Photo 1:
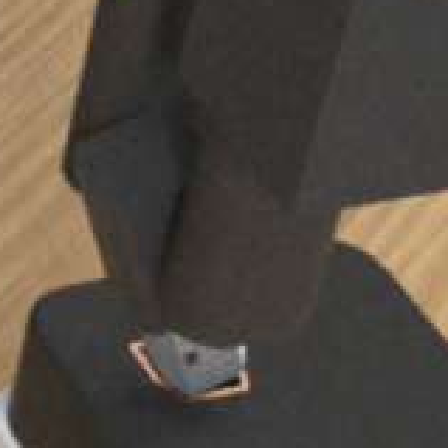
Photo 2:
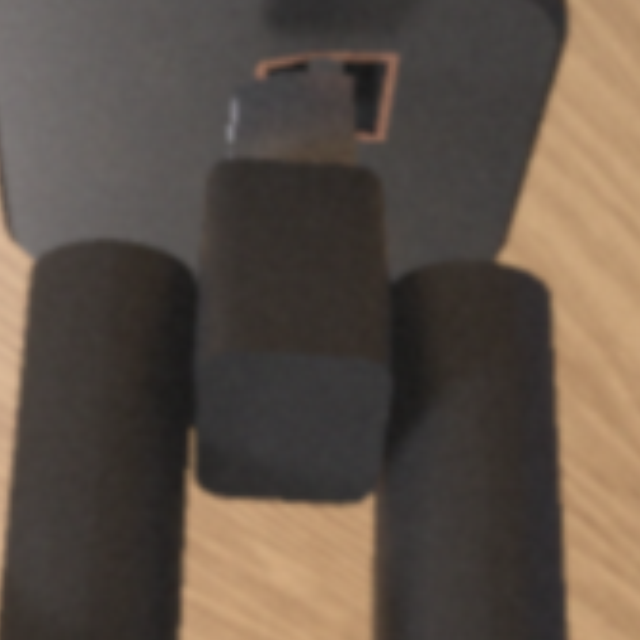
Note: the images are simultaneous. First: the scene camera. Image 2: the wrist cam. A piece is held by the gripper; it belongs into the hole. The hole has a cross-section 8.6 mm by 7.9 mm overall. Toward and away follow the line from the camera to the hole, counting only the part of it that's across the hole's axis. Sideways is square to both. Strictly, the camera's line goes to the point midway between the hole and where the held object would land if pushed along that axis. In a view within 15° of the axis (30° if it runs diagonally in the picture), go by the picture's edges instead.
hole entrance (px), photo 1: [194, 365]
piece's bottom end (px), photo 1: [201, 359]
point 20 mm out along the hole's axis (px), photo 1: [238, 208]
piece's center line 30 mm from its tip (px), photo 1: [143, 158]
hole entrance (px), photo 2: [323, 96]
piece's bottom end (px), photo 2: [288, 123]
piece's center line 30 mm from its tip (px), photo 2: [290, 429]
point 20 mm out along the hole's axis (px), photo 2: [319, 364]
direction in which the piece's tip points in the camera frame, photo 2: [0.05, -0.63, 0.77]
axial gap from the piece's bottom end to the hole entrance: 3 mm
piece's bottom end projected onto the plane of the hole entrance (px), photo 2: [289, 83]
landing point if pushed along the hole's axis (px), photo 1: [194, 384]

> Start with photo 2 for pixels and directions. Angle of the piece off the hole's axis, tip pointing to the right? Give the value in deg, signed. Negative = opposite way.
-1

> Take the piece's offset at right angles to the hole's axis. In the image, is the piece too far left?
Yes

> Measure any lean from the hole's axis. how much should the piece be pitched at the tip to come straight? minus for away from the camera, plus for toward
+23°

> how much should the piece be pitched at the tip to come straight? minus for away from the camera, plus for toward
+23°

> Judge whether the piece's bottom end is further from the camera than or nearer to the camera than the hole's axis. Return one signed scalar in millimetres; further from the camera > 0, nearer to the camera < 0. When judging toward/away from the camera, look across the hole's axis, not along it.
-1

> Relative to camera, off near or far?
Near

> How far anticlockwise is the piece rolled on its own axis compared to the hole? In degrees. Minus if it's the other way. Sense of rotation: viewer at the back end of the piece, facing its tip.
-2
